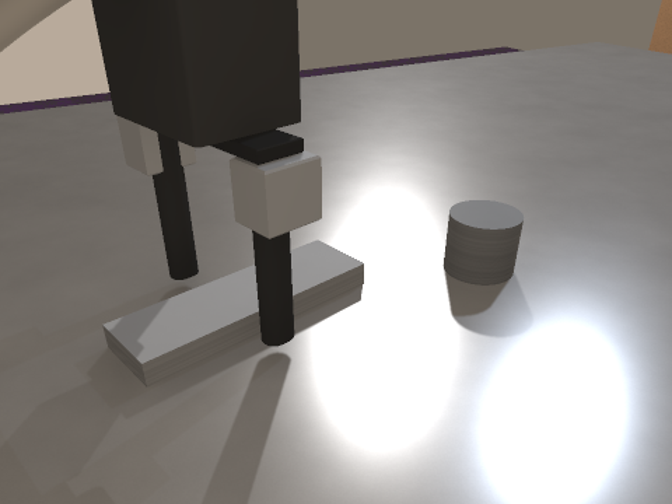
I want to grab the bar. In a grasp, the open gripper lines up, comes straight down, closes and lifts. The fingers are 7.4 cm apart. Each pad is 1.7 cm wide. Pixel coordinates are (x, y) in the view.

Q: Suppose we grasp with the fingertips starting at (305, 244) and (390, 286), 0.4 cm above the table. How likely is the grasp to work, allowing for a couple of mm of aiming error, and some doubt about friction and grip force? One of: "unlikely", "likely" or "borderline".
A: borderline
